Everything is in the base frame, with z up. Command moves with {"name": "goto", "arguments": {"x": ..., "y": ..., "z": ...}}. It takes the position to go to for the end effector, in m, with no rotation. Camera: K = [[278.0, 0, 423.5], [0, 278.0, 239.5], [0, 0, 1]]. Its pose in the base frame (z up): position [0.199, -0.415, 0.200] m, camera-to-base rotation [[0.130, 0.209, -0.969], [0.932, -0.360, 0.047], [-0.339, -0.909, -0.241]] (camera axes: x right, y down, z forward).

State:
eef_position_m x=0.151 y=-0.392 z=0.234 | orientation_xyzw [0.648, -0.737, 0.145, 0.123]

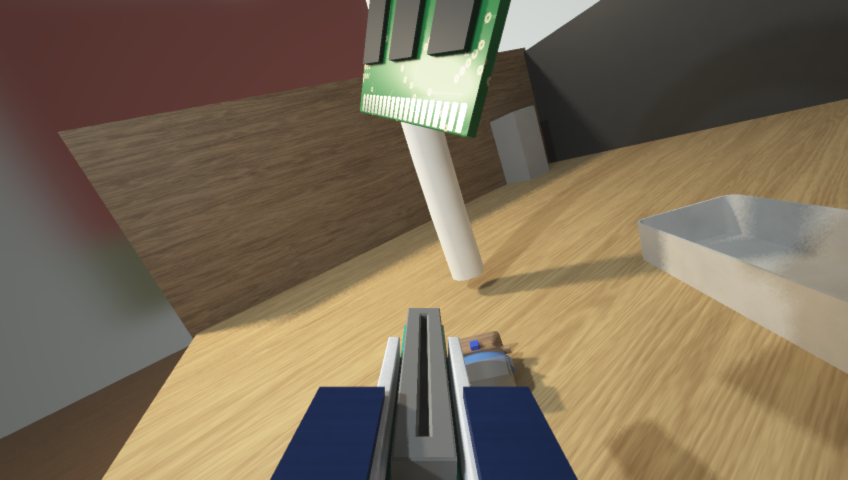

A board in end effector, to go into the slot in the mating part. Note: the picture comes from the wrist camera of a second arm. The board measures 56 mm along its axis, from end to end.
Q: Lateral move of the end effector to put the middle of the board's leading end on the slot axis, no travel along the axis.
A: {"name": "goto", "arguments": {"x": 0.147, "y": -0.387, "z": 0.232}}
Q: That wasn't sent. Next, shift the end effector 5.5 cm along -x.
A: {"name": "goto", "arguments": {"x": 0.096, "y": -0.392, "z": 0.234}}
